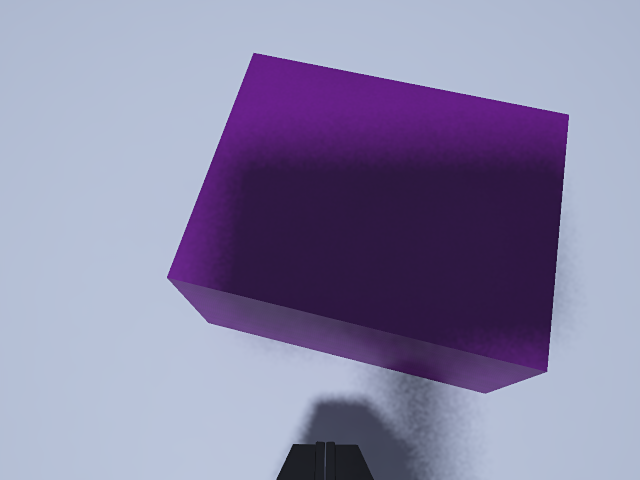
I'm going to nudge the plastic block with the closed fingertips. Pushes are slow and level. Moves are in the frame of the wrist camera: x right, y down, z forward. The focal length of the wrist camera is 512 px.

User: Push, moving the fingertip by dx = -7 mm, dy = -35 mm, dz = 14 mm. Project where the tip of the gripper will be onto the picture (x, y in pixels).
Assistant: (291, 274)

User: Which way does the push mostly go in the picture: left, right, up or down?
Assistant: up

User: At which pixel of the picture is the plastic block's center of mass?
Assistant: (372, 228)

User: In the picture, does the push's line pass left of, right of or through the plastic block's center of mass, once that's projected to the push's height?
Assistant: Left of it

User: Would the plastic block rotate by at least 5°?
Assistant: Yes
